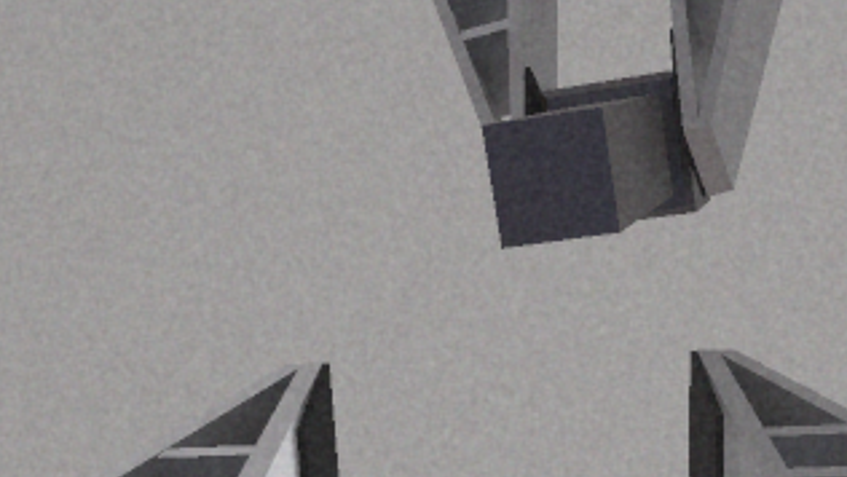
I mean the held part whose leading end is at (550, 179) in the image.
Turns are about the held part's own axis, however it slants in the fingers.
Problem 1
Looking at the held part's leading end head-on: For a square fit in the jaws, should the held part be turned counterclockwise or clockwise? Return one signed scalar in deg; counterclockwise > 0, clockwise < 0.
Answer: 5
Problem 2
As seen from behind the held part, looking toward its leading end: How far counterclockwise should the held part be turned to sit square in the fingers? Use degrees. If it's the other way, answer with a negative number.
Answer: -5
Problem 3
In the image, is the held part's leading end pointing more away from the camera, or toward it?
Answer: Toward
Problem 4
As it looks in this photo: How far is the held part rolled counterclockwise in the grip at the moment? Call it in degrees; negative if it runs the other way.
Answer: -5
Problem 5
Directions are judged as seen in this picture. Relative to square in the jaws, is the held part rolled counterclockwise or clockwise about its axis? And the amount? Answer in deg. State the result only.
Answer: 5° clockwise
